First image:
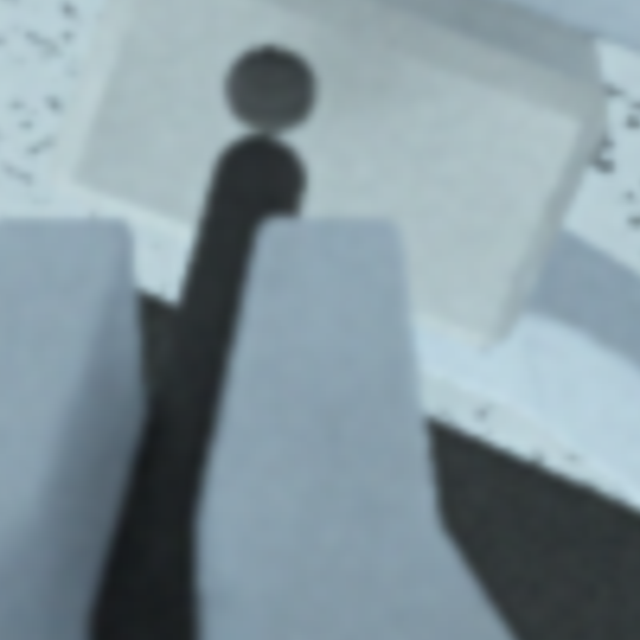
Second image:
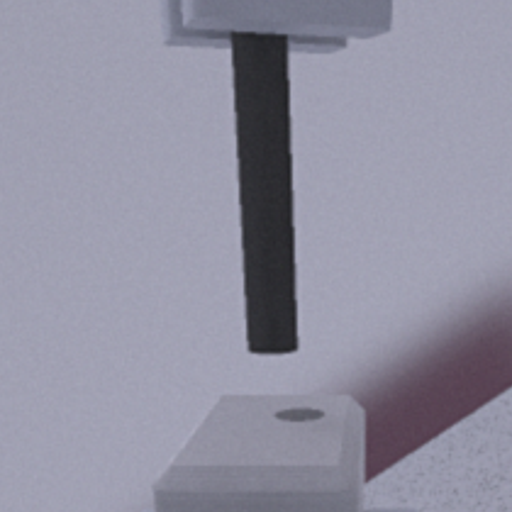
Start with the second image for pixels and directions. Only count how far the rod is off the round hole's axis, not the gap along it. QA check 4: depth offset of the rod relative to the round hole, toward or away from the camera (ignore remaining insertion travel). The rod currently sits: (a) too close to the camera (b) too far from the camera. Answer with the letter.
a
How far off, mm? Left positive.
3.0 mm
